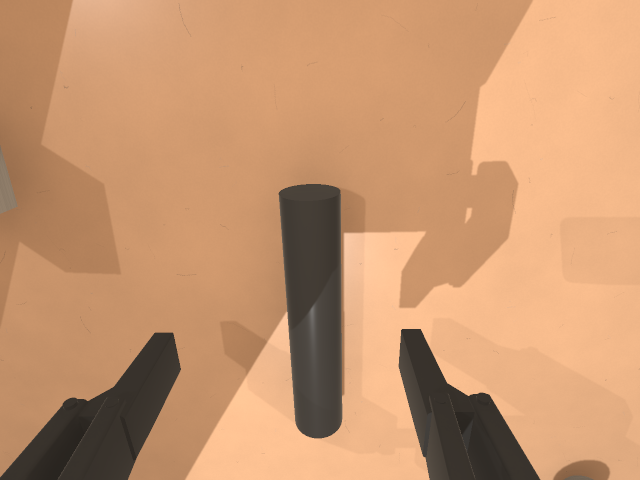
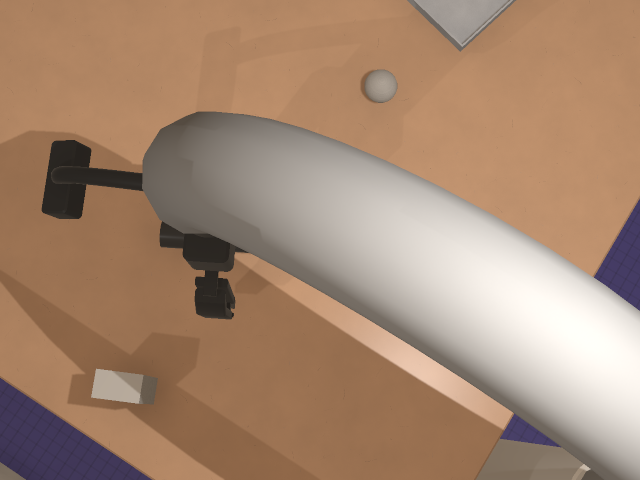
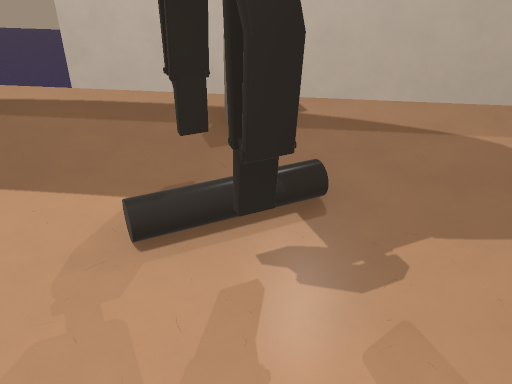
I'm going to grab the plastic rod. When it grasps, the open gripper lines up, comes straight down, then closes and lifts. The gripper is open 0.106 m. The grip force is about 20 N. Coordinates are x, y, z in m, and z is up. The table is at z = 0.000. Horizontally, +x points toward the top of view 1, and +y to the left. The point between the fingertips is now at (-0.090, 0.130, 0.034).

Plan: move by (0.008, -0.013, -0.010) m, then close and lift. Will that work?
No.

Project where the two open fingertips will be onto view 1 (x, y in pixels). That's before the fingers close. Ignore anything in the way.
(207, 325) and (423, 322)

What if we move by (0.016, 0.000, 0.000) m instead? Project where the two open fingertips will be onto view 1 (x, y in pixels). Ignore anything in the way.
(172, 323) and (402, 319)

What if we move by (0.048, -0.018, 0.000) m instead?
(202, 261) and (450, 257)

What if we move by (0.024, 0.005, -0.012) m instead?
(168, 296) and (388, 292)

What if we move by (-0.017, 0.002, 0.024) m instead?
(158, 419) and (401, 416)
